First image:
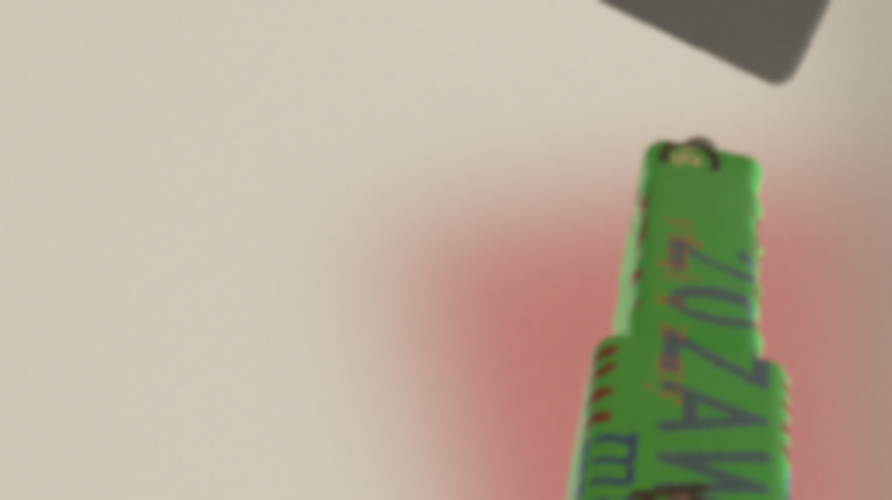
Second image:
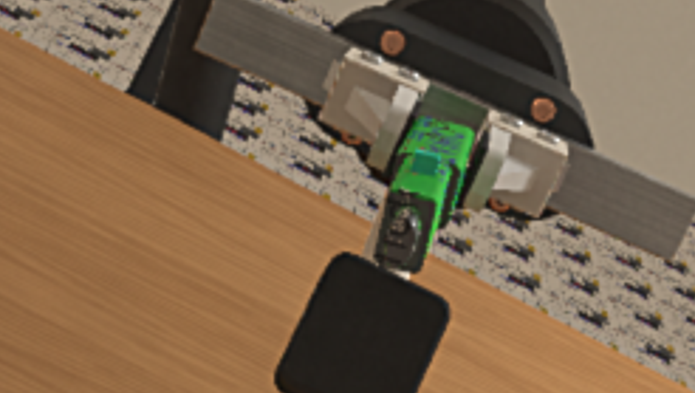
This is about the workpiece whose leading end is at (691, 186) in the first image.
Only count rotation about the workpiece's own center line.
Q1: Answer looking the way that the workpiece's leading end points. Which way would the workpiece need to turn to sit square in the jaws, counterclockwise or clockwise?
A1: Counterclockwise

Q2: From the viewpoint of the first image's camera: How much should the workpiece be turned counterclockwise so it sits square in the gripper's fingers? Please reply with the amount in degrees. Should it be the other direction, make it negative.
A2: 11

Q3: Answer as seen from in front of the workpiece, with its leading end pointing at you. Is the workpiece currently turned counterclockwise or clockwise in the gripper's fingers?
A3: Counterclockwise

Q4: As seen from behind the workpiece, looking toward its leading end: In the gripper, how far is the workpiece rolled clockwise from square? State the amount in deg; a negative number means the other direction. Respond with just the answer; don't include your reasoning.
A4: 11

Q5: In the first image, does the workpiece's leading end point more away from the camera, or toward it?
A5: Away
